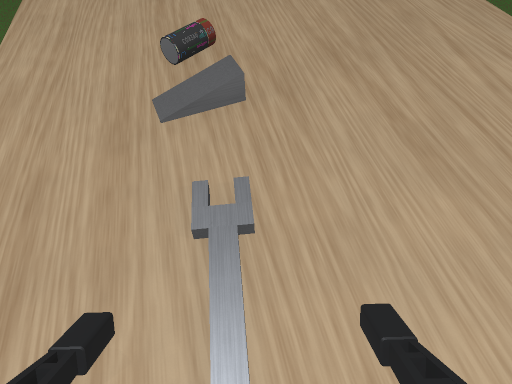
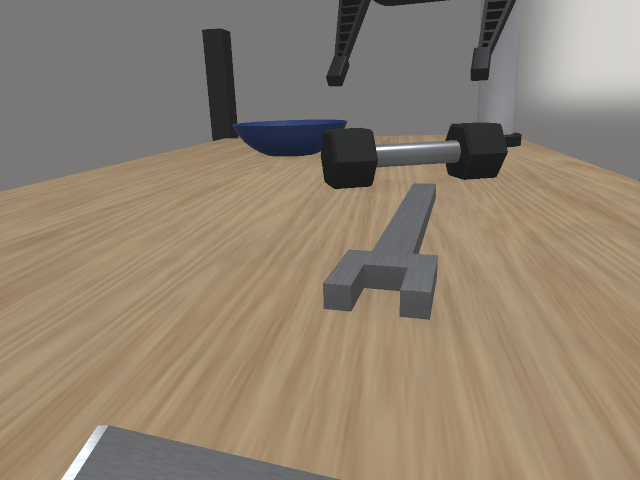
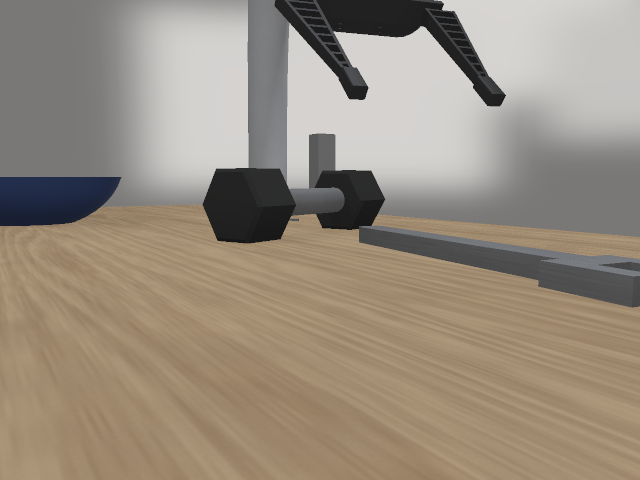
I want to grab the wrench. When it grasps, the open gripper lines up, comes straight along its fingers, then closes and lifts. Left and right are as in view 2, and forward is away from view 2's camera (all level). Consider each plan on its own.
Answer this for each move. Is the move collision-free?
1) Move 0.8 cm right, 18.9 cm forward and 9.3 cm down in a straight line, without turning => No.
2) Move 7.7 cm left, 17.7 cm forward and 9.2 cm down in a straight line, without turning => No.
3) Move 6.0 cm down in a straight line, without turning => Yes.
